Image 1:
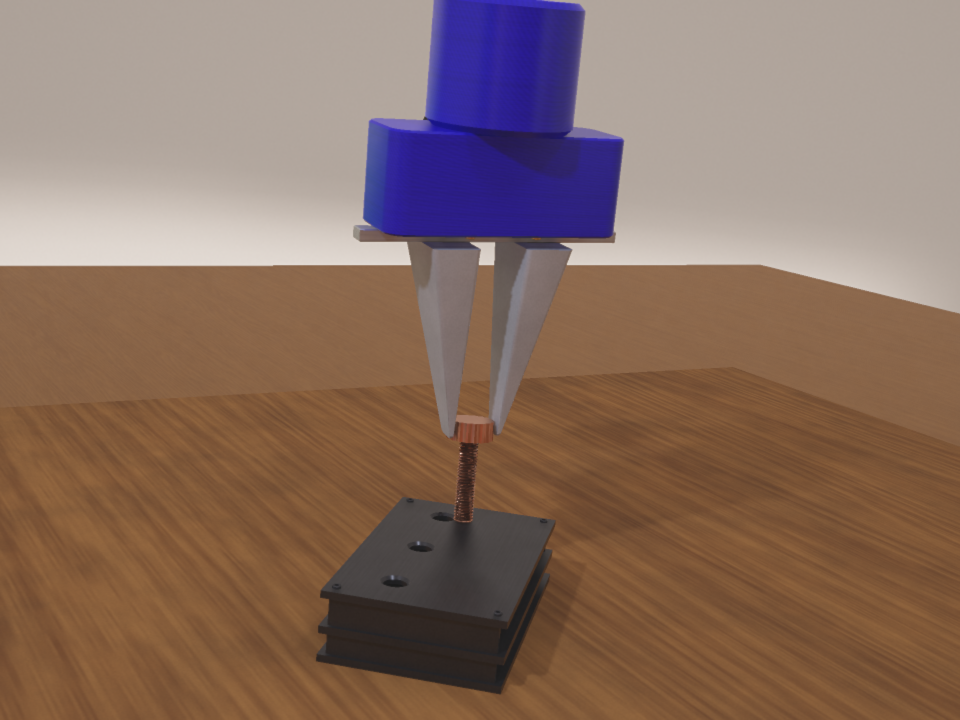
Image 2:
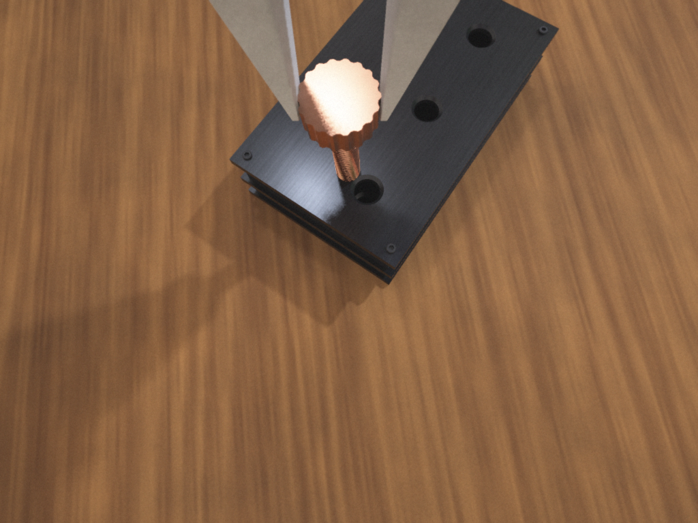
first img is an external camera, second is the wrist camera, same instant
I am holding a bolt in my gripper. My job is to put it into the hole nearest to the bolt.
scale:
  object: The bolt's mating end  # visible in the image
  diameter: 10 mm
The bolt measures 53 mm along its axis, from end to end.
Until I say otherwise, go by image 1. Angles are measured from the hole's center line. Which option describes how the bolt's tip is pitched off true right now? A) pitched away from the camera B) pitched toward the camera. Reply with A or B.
B
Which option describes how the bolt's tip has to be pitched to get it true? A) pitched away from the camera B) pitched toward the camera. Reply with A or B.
A
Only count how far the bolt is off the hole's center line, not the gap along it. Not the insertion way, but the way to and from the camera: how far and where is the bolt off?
4 mm too close to the camera
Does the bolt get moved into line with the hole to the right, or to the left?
left
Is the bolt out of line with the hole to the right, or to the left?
right
